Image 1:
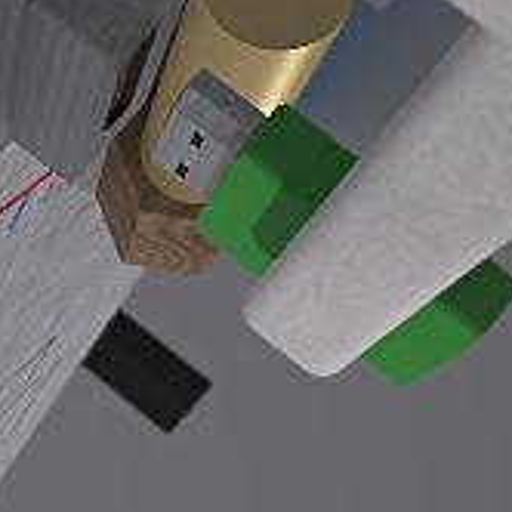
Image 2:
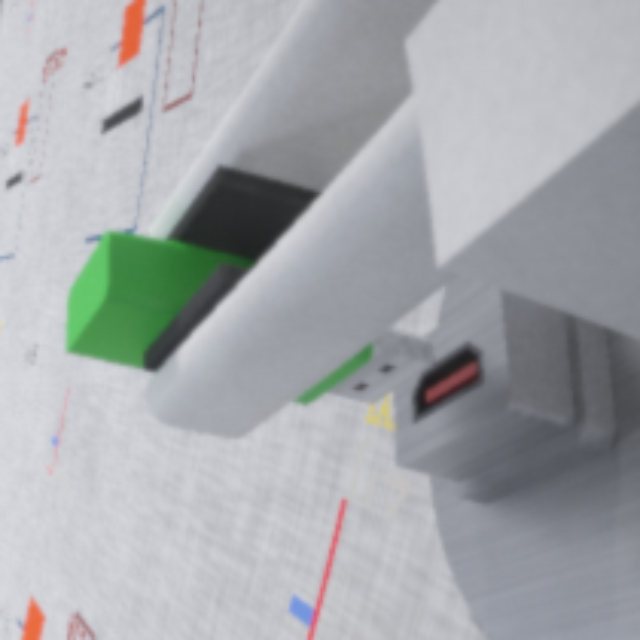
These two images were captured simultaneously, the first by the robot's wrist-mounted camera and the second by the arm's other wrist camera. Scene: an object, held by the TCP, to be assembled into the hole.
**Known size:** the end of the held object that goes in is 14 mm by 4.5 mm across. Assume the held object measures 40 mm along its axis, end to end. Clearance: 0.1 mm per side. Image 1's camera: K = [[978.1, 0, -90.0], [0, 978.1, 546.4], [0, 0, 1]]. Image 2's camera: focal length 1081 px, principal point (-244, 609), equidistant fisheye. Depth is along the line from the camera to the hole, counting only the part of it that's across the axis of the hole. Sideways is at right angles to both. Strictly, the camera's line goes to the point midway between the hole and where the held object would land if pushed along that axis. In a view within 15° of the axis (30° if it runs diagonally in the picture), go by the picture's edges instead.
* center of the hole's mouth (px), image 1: (127, 84)
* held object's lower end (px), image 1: (172, 119)
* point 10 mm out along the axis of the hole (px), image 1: (196, 137)
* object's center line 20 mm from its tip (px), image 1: (312, 227)
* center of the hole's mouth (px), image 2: (446, 380)
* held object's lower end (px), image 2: (402, 368)
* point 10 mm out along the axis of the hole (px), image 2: (378, 361)
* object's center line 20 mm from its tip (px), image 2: (255, 330)
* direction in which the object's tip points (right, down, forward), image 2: [0.99, 0.15, -0.02]
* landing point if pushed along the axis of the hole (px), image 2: (446, 380)
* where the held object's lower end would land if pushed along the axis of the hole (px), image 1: (127, 84)
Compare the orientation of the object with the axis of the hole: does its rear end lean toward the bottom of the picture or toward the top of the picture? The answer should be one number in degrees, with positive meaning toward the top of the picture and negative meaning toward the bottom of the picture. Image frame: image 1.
0
